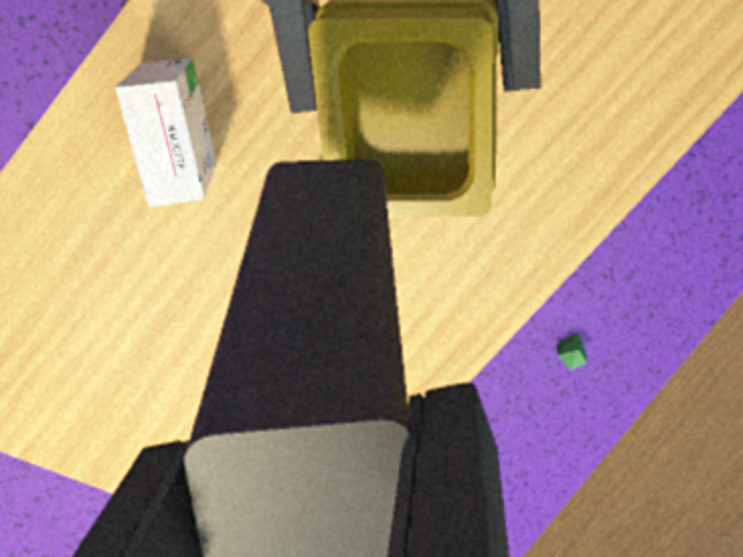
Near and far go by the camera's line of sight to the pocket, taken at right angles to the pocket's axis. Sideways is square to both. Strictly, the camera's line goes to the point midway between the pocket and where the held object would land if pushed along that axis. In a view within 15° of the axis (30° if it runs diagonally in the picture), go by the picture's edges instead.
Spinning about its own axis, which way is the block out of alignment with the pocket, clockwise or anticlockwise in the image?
It's out clockwise.

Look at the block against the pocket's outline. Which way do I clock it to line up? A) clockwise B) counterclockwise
B

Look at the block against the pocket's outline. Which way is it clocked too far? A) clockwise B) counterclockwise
A

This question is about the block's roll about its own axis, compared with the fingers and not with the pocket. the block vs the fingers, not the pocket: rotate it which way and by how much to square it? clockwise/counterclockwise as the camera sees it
counterclockwise, 18°

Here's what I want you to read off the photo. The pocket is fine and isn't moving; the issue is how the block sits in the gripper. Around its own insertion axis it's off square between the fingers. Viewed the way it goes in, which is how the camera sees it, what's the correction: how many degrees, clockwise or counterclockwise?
18 degrees counterclockwise

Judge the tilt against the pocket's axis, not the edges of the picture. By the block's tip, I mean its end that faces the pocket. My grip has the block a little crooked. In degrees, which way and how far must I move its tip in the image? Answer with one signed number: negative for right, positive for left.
-10°

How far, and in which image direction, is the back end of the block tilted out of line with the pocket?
10° to the right

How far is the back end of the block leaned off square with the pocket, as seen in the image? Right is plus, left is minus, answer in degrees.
10°

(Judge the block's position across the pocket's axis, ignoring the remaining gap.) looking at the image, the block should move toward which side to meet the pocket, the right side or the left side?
the right side

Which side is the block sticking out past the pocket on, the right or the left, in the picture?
left

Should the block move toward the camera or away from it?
toward
